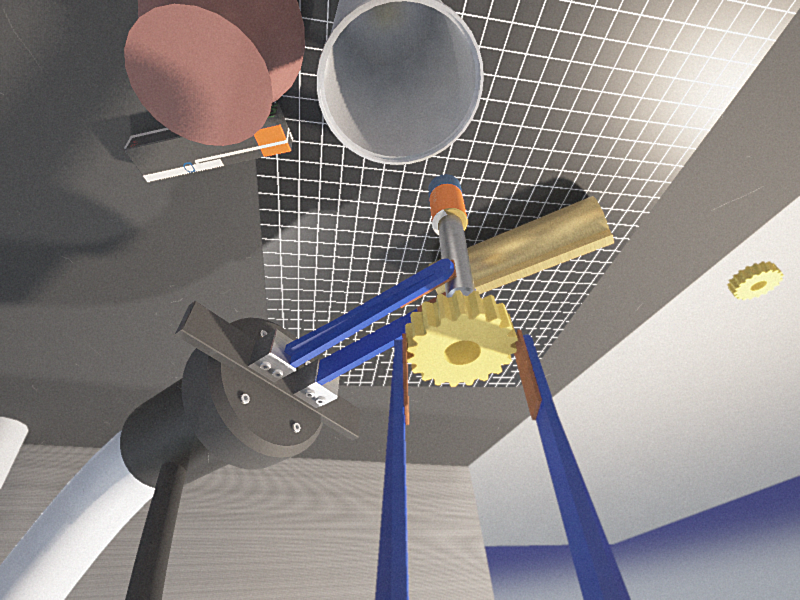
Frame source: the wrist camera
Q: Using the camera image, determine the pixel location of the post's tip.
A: (461, 299)

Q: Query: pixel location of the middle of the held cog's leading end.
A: (457, 329)

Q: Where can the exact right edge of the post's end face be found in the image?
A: (474, 297)

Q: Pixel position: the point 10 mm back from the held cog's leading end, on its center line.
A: (461, 349)

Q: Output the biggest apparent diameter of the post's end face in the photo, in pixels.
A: 25 px

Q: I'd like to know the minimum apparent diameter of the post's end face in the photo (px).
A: 18 px

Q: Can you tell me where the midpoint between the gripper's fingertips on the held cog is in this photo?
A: (460, 341)

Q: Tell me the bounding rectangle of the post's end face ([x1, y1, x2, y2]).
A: [449, 290, 474, 308]

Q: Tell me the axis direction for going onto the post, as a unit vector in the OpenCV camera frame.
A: [-0.01, -0.69, 0.73]

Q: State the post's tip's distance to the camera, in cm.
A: 18.6 cm

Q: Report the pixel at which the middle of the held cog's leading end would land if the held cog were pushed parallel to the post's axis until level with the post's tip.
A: (451, 288)

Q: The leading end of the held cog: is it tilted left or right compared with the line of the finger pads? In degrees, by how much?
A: left, 3 degrees

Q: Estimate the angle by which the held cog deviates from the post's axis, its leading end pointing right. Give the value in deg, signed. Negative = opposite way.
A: -3

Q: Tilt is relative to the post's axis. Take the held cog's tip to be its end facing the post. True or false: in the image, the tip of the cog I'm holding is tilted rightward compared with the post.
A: False

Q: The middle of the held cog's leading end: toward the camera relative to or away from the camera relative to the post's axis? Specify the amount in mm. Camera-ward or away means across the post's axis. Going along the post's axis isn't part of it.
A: toward, 6.8 mm

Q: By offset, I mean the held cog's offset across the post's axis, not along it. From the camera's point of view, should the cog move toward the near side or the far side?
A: Toward the far side.
